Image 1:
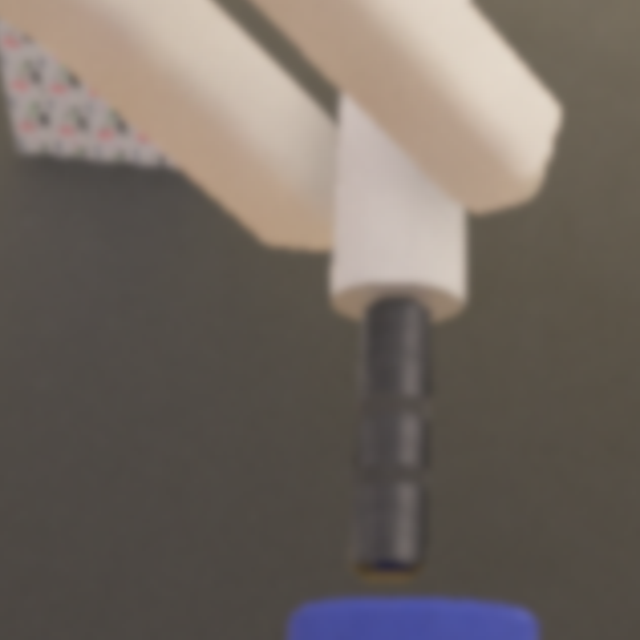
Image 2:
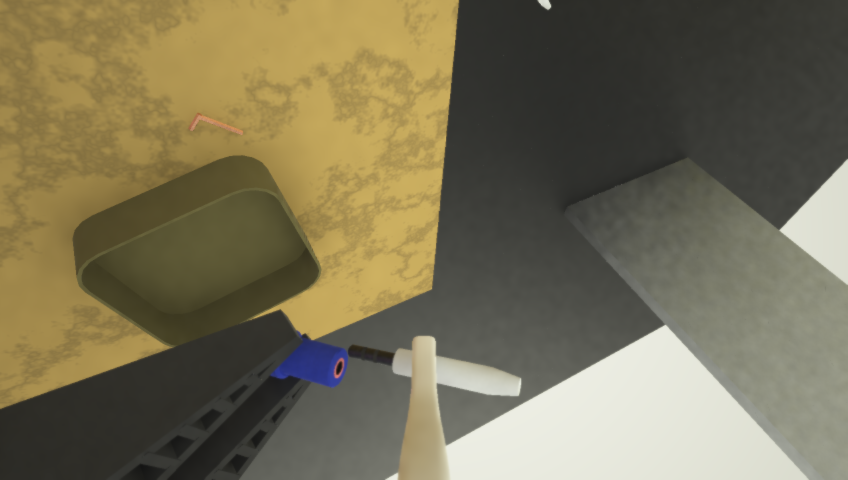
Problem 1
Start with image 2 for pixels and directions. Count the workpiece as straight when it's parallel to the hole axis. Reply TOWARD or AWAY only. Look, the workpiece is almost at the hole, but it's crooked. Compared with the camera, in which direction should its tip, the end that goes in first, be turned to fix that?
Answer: TOWARD
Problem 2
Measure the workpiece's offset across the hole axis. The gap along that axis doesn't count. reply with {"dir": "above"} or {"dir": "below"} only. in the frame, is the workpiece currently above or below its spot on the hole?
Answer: {"dir": "above"}
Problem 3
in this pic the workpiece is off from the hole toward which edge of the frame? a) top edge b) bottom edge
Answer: a
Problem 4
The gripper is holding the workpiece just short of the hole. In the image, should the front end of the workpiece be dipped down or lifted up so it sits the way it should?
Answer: up
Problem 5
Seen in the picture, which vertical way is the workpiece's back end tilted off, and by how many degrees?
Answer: Up, 2°
